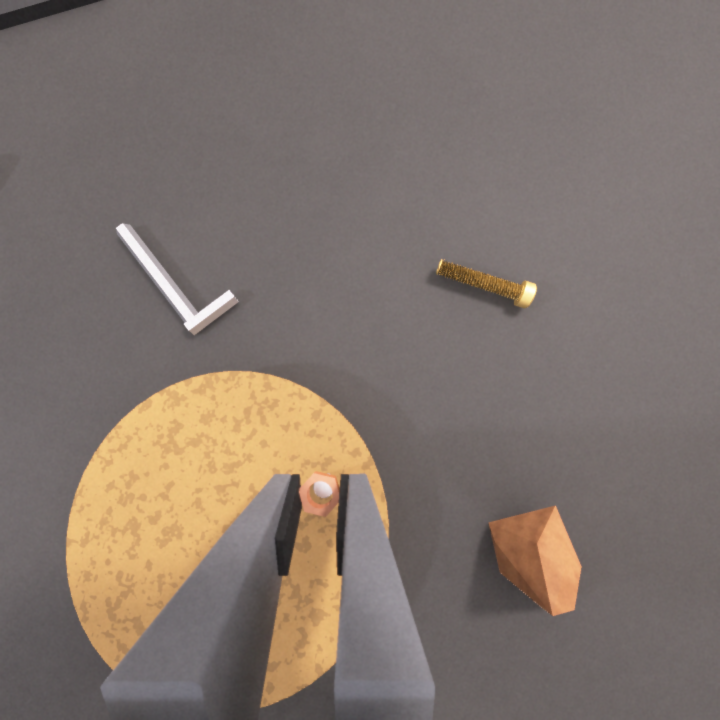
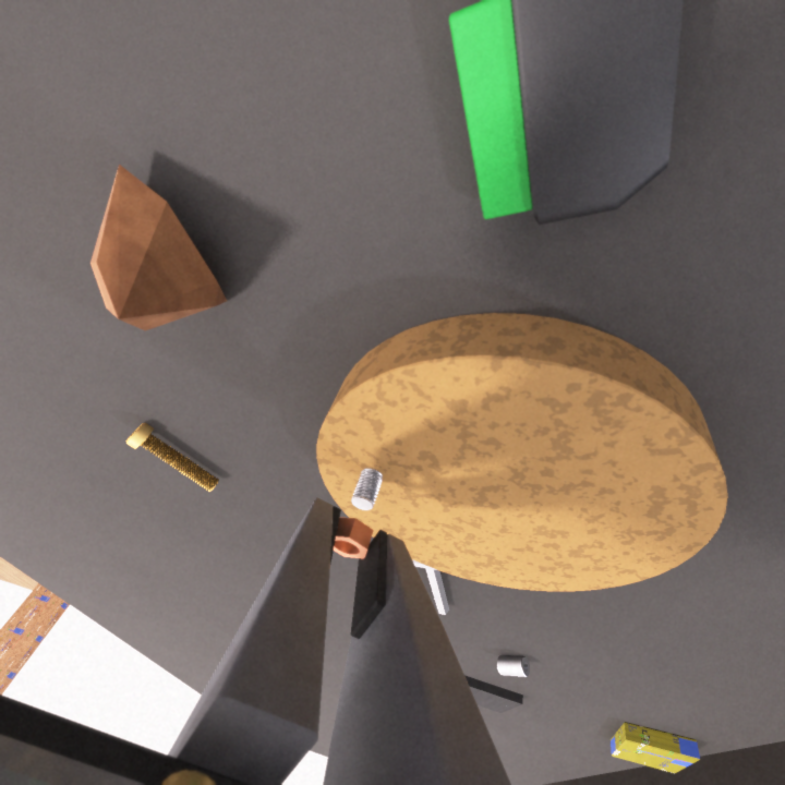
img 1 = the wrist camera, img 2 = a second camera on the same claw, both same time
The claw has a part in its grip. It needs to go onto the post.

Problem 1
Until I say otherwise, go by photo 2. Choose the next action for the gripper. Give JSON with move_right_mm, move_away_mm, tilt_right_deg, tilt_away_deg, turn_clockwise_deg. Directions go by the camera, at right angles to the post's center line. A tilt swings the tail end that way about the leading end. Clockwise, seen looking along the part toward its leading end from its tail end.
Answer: {"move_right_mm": 0.1, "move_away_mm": 0.1, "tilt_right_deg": 0, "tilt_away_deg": 0, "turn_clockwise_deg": 0}
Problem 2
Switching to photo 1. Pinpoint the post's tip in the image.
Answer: [323, 487]
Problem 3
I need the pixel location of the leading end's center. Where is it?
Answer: [321, 491]
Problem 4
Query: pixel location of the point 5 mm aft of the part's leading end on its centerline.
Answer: [319, 494]
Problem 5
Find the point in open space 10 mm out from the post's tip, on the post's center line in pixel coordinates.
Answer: [319, 493]
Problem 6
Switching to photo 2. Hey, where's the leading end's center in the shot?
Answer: [353, 527]
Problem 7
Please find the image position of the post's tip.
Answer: [362, 504]
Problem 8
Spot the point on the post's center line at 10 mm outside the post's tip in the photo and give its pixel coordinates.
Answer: [349, 540]
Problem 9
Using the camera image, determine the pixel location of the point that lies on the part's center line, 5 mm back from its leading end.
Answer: [346, 547]
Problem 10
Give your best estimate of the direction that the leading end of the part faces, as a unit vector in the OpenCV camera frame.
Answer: [0.25, -0.68, 0.69]
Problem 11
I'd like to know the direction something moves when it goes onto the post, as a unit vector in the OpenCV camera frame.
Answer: [0.25, -0.68, 0.69]
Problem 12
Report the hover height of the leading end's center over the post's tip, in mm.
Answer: 6.8 mm
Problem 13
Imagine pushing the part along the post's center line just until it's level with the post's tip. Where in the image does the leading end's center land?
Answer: [361, 503]
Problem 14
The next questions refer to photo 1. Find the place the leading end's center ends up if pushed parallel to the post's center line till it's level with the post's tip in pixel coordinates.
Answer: [324, 487]
